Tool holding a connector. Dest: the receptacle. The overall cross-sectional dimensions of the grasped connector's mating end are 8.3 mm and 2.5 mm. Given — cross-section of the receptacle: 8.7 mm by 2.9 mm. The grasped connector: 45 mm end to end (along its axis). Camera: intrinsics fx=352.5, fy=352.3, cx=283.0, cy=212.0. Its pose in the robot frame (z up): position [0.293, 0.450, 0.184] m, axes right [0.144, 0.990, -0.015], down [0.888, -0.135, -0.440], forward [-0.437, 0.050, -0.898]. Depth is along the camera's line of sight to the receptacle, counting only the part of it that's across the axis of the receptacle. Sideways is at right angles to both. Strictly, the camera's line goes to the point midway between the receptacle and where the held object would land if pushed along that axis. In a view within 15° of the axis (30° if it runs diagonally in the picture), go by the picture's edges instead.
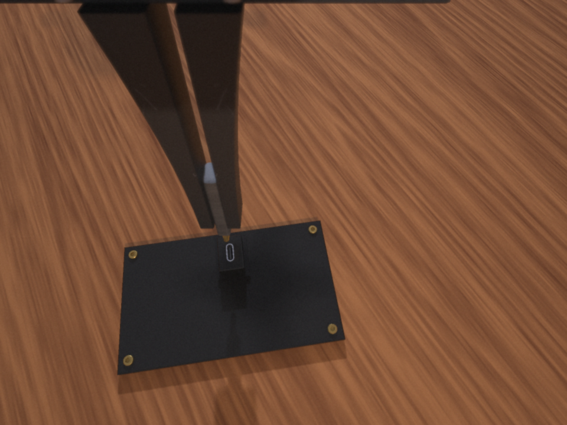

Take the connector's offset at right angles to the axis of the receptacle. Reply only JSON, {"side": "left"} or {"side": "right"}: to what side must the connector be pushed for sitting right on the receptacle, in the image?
{"side": "left"}

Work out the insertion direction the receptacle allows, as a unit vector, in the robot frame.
[0.00, 0.00, -1.00]

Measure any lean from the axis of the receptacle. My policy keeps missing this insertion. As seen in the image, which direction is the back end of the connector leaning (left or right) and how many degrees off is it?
Right, 5 degrees

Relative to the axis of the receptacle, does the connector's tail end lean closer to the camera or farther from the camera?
farther

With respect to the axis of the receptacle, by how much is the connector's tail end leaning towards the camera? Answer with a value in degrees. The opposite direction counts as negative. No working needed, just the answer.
-8

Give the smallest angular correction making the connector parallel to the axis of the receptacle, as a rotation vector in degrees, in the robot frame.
[2, 9, 0]

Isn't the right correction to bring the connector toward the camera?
Yes

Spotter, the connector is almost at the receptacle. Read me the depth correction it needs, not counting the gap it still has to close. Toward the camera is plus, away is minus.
+4.8 mm

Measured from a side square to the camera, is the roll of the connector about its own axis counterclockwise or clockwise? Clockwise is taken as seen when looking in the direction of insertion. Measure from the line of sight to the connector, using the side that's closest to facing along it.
clockwise

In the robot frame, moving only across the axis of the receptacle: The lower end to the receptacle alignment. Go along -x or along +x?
+x
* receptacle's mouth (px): [230, 252]
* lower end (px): [227, 234]
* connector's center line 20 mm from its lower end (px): [221, 210]
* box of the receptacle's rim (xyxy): [226, 244, 233, 260]
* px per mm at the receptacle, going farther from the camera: 1.8
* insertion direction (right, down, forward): [0.01, 0.44, 0.90]
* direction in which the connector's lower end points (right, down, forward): [0.00, 0.58, 0.82]
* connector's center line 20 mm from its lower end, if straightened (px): [219, 217]
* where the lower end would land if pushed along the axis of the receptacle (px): [230, 242]
